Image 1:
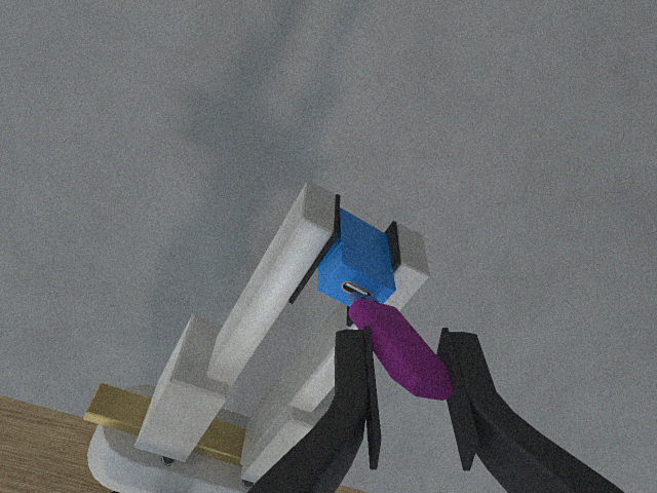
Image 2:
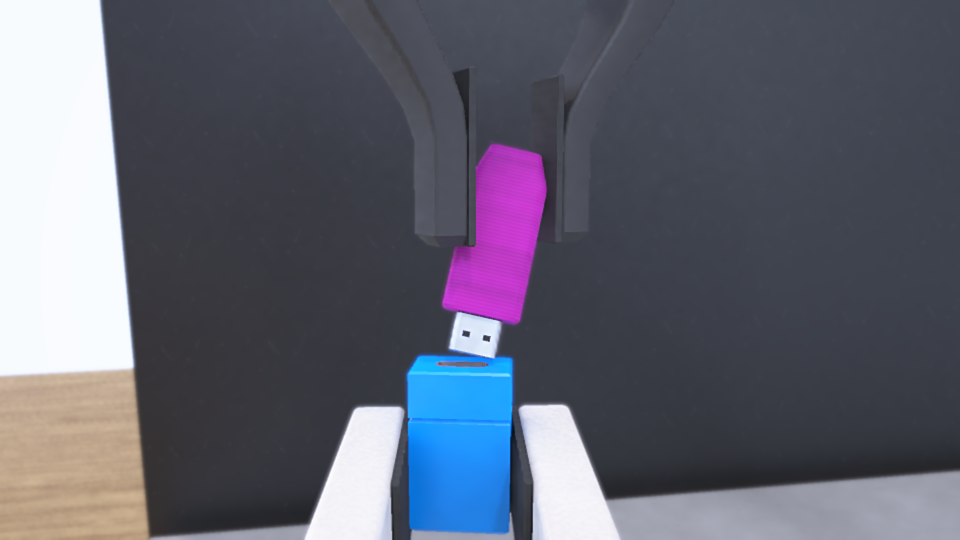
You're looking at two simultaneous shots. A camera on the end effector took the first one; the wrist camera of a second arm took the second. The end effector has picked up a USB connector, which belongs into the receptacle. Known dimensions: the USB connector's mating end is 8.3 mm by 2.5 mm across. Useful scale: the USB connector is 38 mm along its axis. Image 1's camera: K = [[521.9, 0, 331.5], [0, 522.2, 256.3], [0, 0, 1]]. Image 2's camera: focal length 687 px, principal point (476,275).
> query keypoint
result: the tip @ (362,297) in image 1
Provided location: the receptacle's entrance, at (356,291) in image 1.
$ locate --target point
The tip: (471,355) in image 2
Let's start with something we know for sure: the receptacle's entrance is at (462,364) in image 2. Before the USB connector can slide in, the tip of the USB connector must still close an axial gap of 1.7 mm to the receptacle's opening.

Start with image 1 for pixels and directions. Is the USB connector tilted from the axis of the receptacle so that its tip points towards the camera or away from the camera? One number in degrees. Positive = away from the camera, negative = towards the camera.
6
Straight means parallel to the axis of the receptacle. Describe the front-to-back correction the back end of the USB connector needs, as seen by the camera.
Leaning away from the camera
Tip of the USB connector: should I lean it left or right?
Right.
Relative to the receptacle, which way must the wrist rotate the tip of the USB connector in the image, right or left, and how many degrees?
Right, 19 degrees
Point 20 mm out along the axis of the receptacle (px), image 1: (361,345)
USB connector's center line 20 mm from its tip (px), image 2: (495,245)
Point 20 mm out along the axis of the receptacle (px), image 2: (462,250)
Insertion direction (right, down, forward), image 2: [0.00, 0.99, 0.13]
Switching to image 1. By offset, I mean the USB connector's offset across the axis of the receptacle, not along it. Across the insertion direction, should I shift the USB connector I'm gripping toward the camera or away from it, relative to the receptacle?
I should shift it toward the camera.
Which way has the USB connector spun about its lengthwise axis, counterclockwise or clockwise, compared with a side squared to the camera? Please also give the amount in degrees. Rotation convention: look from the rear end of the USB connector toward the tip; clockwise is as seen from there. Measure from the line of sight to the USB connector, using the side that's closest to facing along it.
32° counterclockwise
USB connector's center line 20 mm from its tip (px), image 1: (395,340)
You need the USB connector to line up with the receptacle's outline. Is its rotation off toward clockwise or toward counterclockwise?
It's off toward counterclockwise.
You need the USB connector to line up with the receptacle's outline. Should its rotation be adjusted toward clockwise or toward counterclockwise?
It should be adjusted toward clockwise.
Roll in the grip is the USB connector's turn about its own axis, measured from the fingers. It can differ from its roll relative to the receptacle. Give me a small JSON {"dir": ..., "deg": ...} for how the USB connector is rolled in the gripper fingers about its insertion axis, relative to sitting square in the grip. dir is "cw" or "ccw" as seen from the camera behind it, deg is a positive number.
{"dir": "cw", "deg": 23}
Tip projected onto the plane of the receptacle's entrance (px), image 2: (471,364)
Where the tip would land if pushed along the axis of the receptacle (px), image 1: (362,293)
